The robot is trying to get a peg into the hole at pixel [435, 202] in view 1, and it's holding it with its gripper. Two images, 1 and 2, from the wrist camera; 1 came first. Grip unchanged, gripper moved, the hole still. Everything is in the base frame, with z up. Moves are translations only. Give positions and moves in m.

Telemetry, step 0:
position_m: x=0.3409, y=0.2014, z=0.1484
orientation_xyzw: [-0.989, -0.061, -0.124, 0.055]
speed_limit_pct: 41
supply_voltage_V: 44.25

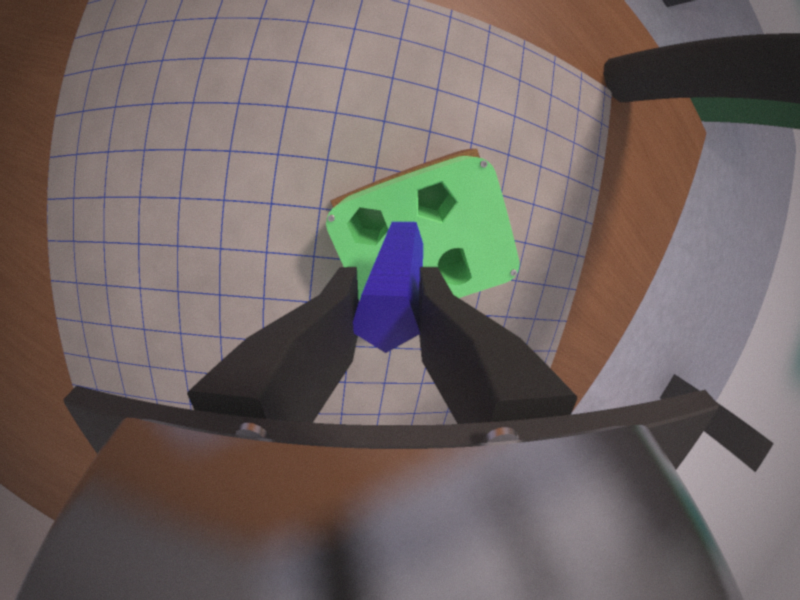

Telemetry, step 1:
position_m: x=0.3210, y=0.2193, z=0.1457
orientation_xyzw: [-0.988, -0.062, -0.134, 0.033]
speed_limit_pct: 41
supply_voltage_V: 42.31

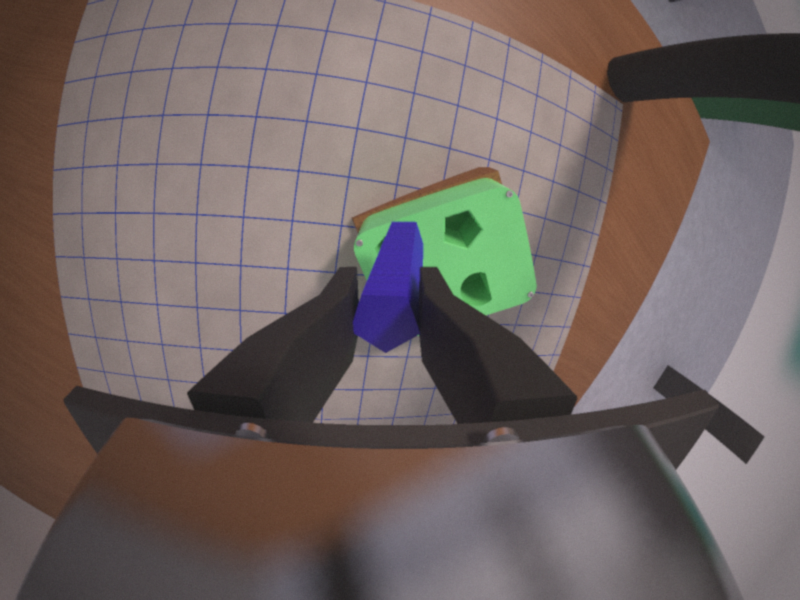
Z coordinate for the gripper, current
0.1457 m
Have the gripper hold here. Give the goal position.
x=0.3210, y=0.2193, z=0.1457
